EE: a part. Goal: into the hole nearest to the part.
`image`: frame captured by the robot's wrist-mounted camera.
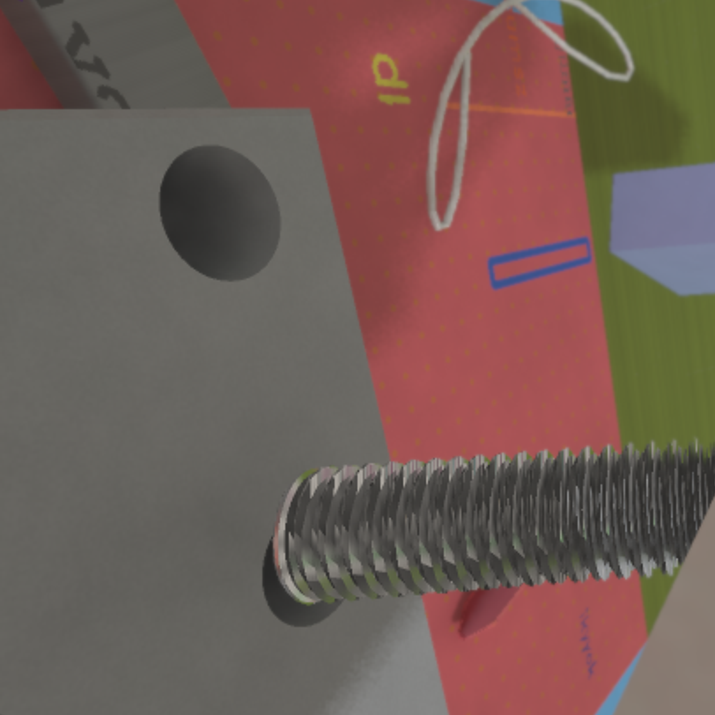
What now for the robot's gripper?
Swing the part's back end 6 degrees toward the bottom of the picture and 15 degrees nearer to the camera, pivoting on its leading end. Move the part 0.0041 m toward the bottom of the picture and 0.0172 m further from the camera. Then slide it straight in.
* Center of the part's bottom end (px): [308, 534]
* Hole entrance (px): [314, 561]
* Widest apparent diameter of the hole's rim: 131 px
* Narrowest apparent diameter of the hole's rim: 92 px
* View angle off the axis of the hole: 47 degrees
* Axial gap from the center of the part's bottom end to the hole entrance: 0.0144 m
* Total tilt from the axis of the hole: 16 degrees
